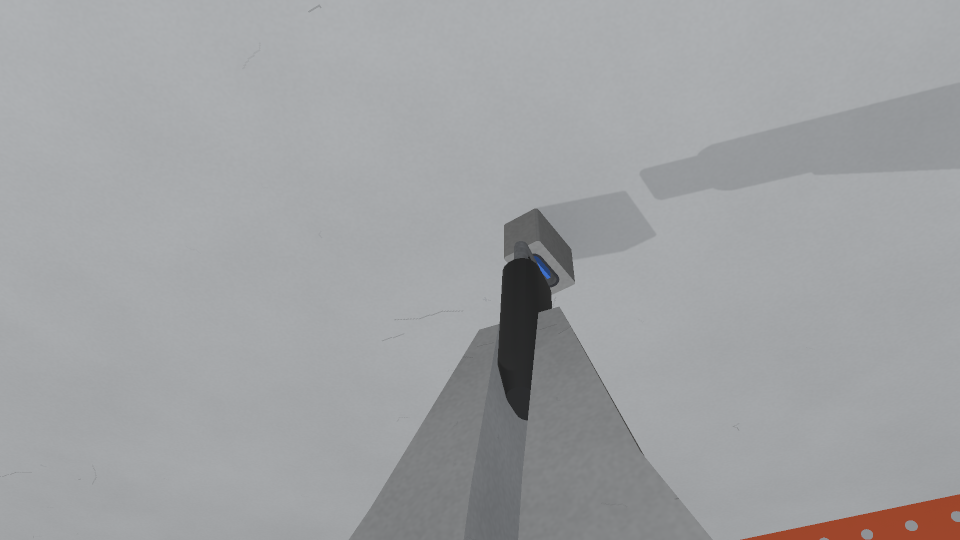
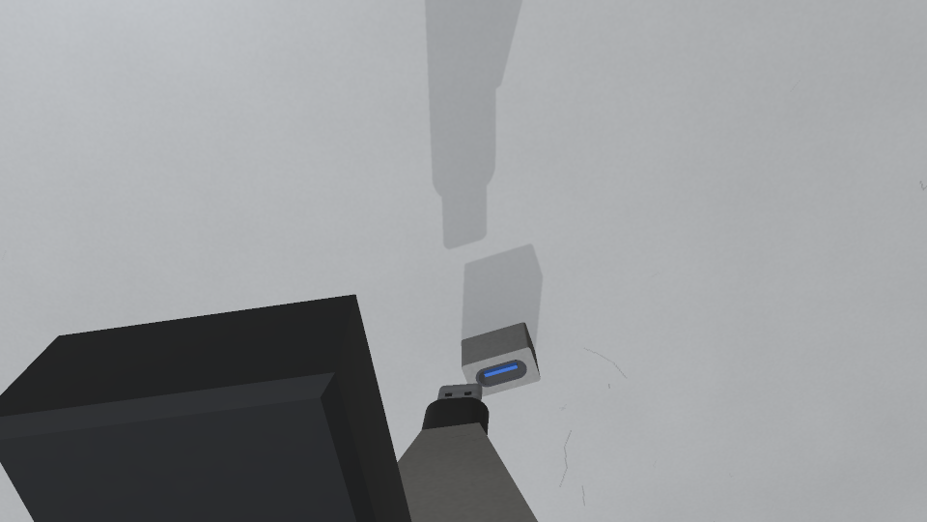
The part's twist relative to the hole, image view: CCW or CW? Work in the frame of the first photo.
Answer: CW
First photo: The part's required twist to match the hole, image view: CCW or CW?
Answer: CCW
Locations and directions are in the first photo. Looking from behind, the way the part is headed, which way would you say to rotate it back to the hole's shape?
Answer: Counterclockwise.
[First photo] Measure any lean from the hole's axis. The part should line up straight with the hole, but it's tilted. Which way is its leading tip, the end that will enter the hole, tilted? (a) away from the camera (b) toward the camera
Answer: a
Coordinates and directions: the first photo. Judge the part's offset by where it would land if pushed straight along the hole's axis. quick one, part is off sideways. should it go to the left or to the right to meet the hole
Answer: to the right
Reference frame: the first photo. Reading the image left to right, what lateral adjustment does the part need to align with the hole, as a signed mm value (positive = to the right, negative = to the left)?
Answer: +2 mm
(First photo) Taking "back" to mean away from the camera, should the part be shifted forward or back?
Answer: back
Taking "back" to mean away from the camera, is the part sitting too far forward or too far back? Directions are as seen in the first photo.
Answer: too far forward
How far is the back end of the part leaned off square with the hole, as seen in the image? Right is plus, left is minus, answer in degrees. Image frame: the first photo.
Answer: -2°
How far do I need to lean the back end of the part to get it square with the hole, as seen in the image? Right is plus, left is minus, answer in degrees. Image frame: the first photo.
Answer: 2°
